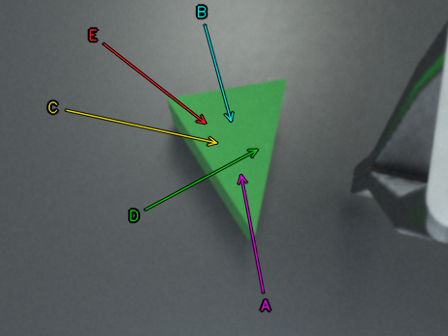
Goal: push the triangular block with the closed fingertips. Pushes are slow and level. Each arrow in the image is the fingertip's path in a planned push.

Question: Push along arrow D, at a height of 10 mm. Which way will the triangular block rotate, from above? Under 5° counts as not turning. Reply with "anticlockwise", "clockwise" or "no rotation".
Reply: anticlockwise
